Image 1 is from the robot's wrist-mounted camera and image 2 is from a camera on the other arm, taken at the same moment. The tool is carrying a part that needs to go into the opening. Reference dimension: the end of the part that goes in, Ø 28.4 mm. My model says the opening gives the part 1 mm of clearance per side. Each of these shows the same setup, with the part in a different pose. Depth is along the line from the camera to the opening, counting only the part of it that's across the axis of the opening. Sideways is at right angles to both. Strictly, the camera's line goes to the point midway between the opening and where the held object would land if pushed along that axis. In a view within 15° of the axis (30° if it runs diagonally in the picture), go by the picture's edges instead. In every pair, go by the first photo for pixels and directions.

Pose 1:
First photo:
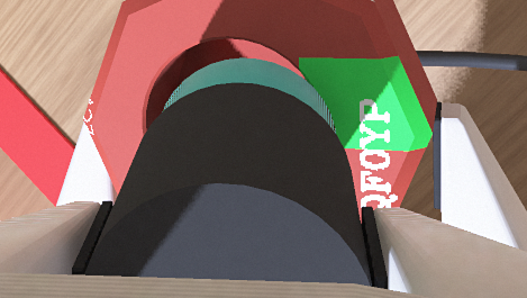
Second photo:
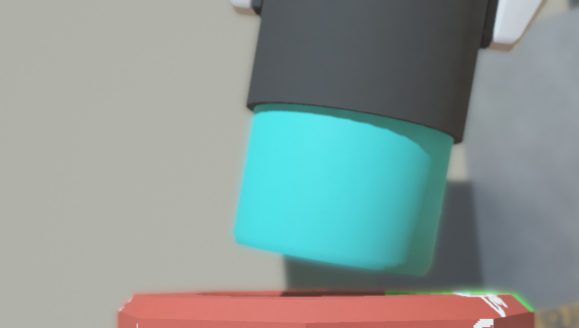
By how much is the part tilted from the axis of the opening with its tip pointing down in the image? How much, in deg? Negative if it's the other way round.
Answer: -1.7
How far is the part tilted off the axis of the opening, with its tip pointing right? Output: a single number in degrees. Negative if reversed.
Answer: -10.4
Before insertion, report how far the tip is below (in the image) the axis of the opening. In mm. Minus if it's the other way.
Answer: +0.3
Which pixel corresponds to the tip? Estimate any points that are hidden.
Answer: (246, 141)
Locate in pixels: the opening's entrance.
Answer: (231, 129)
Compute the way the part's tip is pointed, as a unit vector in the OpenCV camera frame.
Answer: [0.14, -0.22, 0.97]

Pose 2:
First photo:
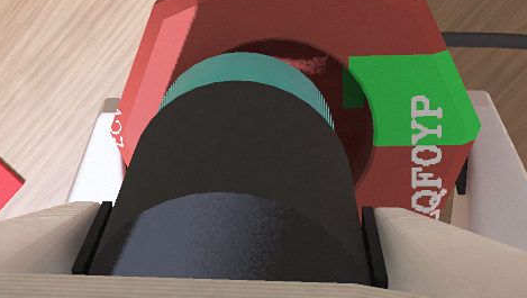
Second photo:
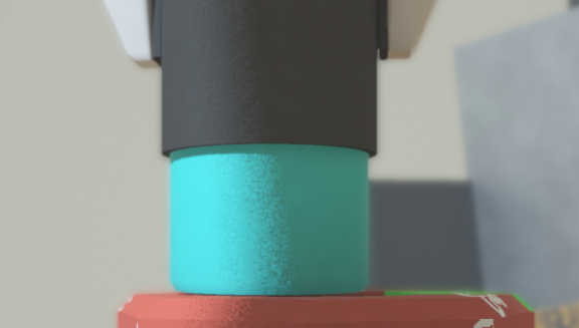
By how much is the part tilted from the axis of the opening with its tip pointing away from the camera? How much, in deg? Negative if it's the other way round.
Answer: -1.5
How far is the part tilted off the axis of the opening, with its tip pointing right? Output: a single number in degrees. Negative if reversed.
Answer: -0.6
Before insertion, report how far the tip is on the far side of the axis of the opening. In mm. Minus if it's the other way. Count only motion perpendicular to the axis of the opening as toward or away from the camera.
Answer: +0.6
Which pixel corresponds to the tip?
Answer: (243, 135)
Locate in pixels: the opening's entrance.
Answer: (276, 133)
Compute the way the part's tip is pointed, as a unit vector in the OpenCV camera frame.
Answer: [0.13, -0.25, 0.96]

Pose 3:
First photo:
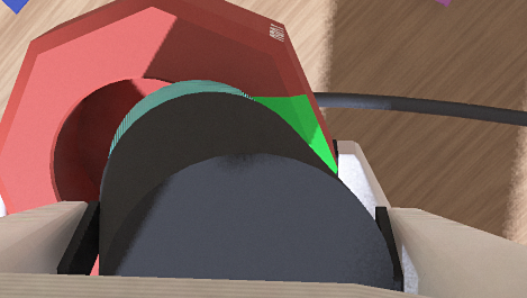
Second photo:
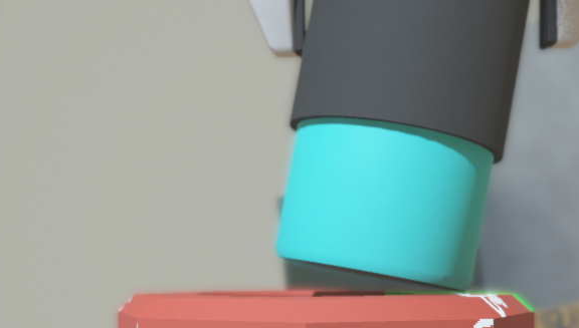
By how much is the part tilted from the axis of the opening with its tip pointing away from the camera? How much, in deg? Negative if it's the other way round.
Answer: +5.8
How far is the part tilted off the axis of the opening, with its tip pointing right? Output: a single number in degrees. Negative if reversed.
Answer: -9.2
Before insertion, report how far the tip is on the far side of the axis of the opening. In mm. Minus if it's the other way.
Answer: -5.0
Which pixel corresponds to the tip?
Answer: (196, 165)
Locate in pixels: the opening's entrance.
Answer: (142, 169)
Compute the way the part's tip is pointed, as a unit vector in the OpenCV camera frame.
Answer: [-0.05, -0.10, 0.99]

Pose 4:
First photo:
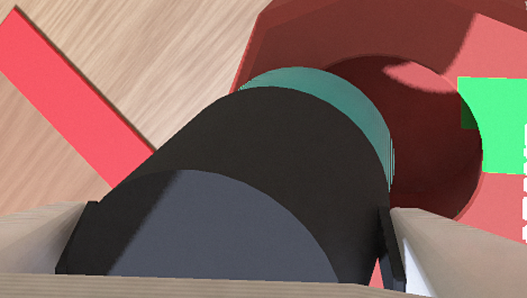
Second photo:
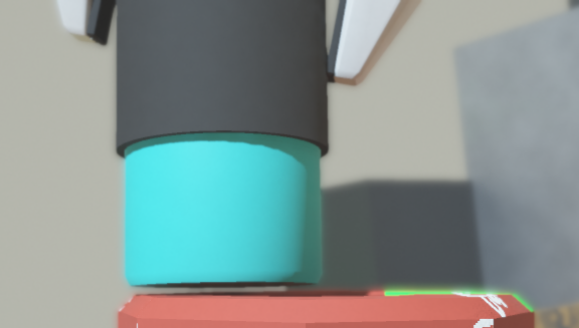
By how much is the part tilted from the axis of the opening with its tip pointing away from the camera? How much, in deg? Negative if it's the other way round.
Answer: +2.5
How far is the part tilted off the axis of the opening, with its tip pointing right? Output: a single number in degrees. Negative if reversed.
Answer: +2.0
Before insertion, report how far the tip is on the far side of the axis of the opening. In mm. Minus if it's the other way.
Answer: +4.8
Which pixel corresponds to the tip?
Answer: (303, 152)
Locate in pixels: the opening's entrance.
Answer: (379, 151)
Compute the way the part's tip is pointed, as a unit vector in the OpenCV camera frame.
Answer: [0.34, -0.17, 0.92]
